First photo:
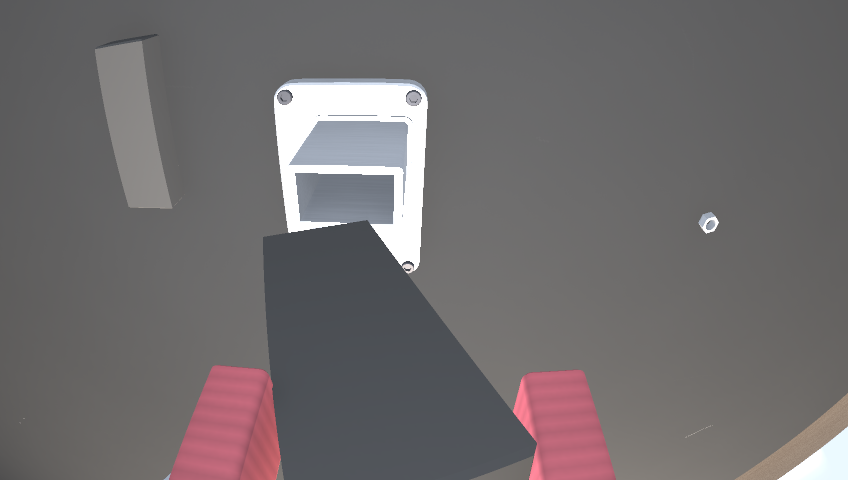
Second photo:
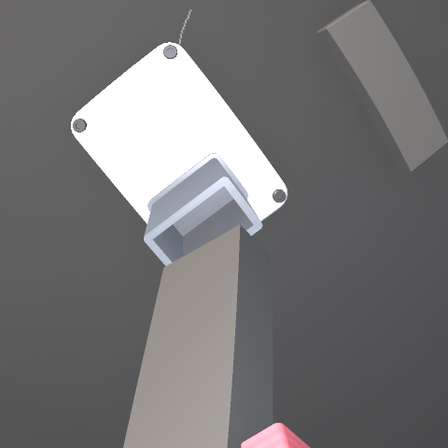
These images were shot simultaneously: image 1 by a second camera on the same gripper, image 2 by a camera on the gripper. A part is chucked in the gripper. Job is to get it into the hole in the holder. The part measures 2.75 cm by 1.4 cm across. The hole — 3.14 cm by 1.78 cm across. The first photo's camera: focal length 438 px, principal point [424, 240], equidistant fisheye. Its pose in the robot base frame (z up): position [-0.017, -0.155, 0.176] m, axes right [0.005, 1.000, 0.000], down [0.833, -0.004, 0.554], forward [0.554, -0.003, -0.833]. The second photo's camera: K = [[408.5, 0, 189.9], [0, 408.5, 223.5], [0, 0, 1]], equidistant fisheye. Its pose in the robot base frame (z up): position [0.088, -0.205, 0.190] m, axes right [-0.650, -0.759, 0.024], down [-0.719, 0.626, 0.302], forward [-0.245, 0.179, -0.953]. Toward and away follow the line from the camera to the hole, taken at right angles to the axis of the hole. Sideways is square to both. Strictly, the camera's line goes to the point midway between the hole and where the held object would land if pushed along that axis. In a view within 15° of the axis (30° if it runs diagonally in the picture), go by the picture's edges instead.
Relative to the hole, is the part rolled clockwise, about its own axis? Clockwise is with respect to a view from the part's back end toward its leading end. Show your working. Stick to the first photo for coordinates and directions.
Across its leading end, its midline runs from [270, 260] to [365, 243]
Matched to the hole, that would run from [270, 258] to [365, 246]
So it's rolled about 3° counterclockwise
=> No
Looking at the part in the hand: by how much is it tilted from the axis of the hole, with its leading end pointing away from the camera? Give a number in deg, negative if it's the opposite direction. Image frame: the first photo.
18
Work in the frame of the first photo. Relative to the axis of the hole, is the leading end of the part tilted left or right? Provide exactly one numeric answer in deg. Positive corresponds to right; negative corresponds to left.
-14
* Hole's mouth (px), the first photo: [344, 199]
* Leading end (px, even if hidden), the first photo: [318, 252]
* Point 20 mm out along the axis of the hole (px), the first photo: [334, 233]
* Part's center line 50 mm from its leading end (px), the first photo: [359, 365]
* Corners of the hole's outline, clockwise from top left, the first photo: [294, 172], [394, 175], [393, 224], [300, 221]
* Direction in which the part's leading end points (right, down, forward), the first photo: [-0.34, -0.35, 0.87]
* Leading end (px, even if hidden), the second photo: [216, 260]
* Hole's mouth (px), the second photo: [203, 232]
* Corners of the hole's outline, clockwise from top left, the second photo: [152, 239], [224, 185], [253, 225], [183, 275]
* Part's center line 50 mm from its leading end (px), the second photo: [197, 427]
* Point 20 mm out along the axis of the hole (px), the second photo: [206, 253]
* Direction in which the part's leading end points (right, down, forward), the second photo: [0.12, -0.63, 0.77]
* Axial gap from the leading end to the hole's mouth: 29.3 mm
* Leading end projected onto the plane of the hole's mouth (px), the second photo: [209, 227]
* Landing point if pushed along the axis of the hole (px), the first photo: [336, 199]
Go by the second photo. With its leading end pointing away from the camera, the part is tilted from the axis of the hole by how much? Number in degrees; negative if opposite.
-20
